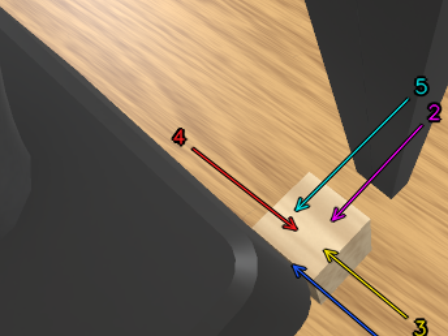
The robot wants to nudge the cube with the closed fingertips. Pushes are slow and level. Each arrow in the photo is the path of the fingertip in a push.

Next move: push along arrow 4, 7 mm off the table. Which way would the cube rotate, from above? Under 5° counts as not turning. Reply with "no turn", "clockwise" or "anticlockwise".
no turn

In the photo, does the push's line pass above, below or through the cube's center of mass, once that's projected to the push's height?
Through it

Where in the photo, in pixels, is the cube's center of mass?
[315, 239]
